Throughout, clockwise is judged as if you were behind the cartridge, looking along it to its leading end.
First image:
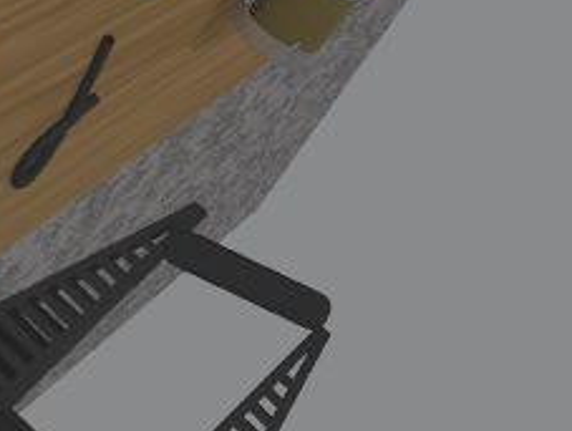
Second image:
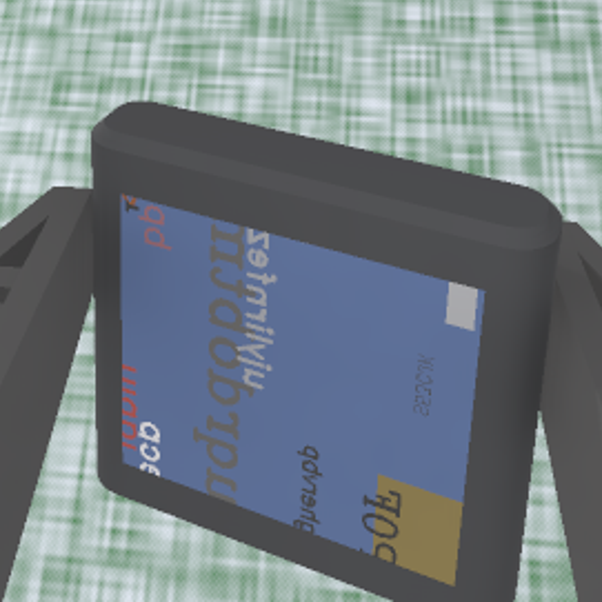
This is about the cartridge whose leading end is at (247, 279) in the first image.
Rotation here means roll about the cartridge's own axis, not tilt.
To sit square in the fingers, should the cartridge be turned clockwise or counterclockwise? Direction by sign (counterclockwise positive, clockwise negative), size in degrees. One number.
19
